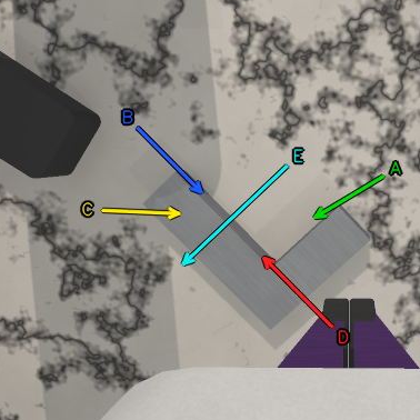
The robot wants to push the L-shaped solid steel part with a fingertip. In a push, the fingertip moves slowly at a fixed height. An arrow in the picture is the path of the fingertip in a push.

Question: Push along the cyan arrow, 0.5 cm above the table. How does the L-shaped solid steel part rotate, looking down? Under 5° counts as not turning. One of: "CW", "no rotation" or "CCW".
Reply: CCW
